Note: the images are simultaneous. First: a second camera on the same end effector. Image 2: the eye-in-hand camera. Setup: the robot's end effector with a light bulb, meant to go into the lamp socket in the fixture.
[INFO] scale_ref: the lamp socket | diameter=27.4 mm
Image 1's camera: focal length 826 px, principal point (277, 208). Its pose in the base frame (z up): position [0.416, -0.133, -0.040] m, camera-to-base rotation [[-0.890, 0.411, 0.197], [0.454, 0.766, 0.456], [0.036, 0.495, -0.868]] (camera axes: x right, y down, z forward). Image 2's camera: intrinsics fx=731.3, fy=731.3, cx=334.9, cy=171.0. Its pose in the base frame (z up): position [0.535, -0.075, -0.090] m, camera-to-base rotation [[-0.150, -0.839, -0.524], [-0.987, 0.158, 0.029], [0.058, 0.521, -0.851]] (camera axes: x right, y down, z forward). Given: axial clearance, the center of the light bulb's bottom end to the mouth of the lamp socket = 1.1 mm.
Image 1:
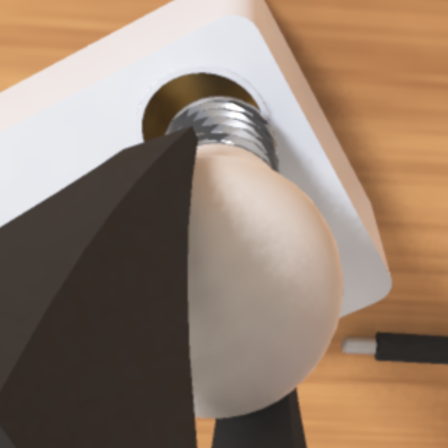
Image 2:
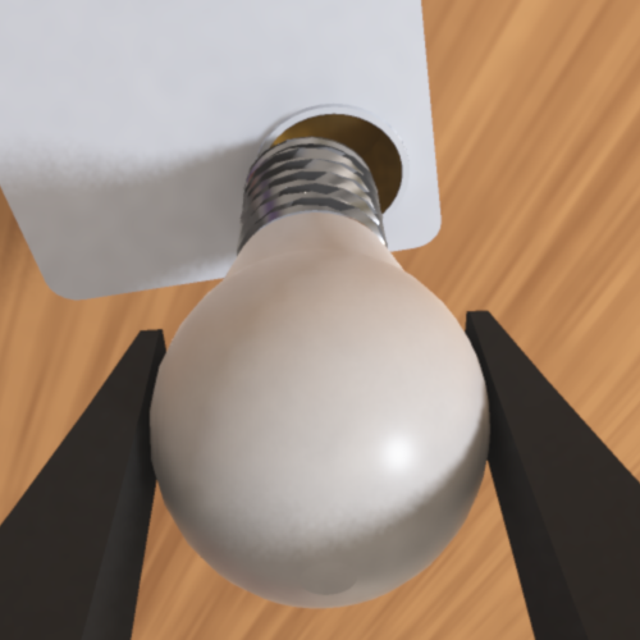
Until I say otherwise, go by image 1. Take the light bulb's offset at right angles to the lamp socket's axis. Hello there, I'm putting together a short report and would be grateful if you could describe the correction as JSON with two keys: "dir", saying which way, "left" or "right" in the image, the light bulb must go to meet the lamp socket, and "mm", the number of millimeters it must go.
{"dir": "left", "mm": 4.1}
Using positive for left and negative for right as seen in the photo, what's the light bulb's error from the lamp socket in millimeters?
-4.1 mm
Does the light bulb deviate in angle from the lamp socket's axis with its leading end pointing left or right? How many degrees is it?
0 deg
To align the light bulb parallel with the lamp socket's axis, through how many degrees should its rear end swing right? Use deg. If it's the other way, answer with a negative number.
0
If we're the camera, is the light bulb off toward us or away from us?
away from us
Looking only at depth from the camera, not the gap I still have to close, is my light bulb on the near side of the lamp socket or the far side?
It's on the far side.
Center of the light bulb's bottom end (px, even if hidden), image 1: (220, 146)
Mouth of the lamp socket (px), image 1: (203, 130)
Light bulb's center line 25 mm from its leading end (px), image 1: (217, 200)
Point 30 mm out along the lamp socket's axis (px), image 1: (196, 195)
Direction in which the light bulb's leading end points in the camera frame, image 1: [-0.04, -0.50, 0.87]
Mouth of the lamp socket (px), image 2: (332, 176)
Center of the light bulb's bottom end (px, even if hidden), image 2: (309, 191)
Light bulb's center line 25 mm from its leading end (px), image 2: (313, 273)
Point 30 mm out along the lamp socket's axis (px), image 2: (342, 276)
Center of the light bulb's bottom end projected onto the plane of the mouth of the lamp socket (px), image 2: (309, 188)
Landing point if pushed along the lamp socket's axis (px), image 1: (220, 144)
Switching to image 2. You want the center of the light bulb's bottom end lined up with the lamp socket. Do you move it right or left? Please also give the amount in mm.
4.6 mm right
